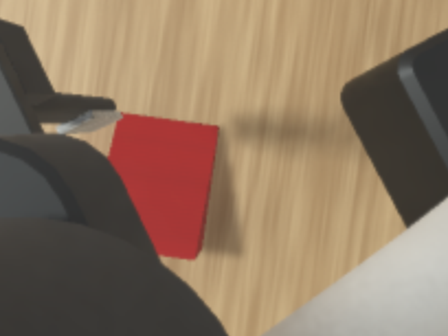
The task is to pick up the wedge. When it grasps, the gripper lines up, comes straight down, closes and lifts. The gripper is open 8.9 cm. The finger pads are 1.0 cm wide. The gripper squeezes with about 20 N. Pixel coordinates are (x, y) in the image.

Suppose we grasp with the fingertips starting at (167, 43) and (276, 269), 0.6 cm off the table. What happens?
It slips out of the fingers as they lift.
